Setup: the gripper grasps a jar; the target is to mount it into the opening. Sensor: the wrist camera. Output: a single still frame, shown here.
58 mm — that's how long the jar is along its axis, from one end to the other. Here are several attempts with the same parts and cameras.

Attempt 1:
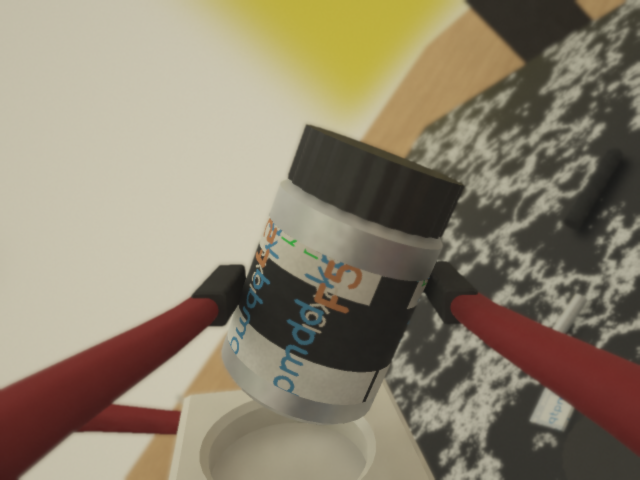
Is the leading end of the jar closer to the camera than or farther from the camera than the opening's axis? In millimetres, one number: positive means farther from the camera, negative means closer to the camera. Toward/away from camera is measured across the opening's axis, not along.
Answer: -0.3

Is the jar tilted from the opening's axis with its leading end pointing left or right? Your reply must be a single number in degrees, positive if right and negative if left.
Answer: -22

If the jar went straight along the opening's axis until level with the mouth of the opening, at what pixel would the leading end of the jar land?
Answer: (298, 442)

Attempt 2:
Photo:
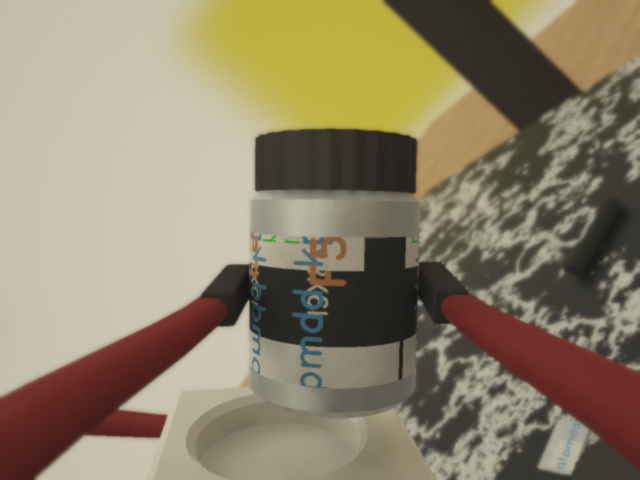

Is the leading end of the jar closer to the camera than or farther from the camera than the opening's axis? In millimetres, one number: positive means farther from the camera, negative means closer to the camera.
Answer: -5.2

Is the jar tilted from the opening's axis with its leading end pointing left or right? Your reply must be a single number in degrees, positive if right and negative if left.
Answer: -1

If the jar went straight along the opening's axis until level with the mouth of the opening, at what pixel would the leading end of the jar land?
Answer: (331, 438)

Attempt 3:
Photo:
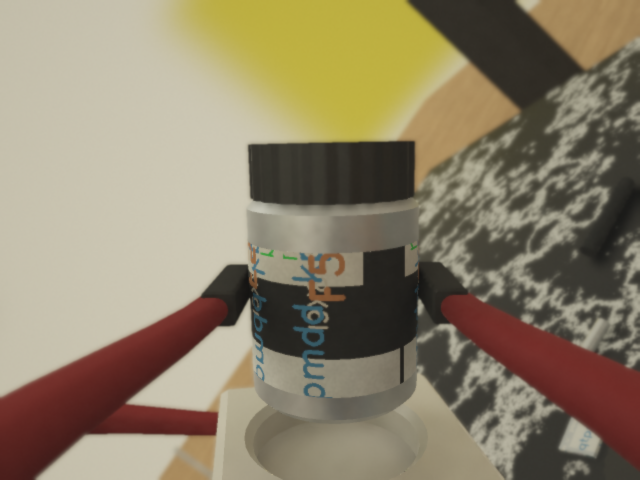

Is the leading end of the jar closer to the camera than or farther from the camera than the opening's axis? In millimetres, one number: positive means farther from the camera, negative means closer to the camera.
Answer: 0.0

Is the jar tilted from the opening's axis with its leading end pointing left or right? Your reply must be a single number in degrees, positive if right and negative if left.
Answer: 0

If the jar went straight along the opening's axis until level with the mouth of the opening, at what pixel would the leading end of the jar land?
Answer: (335, 429)
